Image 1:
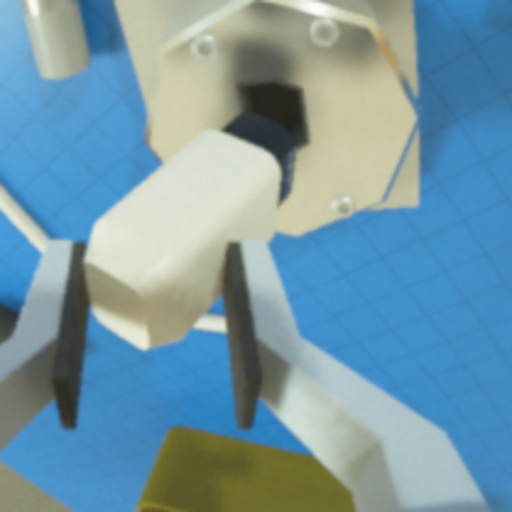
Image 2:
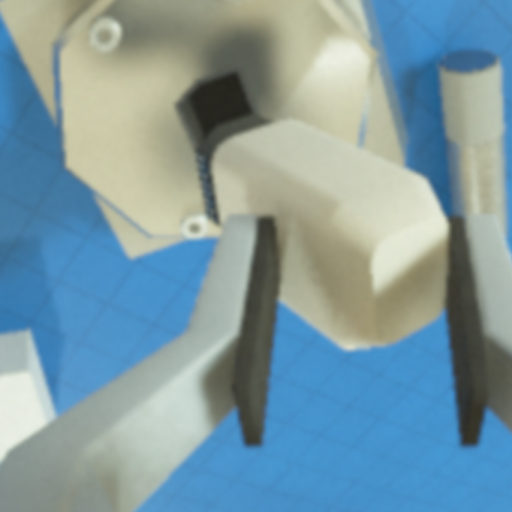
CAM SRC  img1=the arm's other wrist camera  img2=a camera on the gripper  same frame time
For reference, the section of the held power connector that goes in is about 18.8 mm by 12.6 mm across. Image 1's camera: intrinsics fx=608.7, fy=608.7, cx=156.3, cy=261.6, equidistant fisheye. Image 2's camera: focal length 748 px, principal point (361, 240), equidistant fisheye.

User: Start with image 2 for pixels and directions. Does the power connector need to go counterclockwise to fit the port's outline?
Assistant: Yes

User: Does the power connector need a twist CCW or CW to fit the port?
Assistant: It needs a 14° twist CCW.

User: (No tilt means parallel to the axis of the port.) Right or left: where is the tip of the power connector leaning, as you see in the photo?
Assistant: left

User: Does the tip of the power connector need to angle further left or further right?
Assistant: Further right

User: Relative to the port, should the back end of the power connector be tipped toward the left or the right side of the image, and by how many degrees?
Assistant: Toward the left side, 28 degrees

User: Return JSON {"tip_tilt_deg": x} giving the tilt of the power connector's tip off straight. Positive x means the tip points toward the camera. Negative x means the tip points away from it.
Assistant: {"tip_tilt_deg": -9}
